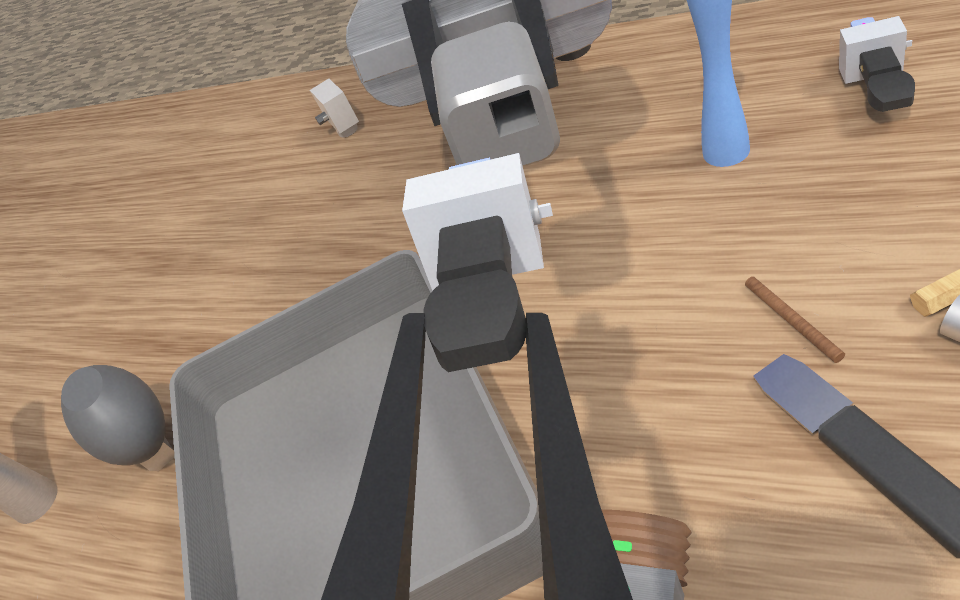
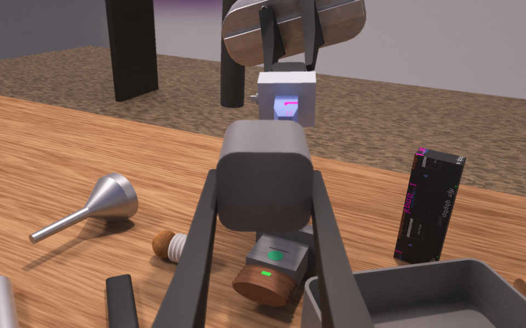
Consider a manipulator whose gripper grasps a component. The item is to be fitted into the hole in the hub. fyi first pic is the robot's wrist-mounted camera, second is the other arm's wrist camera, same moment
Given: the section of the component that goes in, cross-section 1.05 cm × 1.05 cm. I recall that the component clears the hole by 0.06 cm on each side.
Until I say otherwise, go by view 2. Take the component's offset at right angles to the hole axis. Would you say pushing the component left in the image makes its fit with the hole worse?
No
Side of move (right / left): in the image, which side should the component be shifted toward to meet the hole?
Left
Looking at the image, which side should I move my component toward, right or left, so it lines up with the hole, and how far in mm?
Left, 14 mm
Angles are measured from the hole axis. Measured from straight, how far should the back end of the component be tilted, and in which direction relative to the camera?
8.7°, away from the camera
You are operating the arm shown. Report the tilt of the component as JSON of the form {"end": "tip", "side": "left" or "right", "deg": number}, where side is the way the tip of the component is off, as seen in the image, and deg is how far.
{"end": "tip", "side": "left", "deg": 4.2}
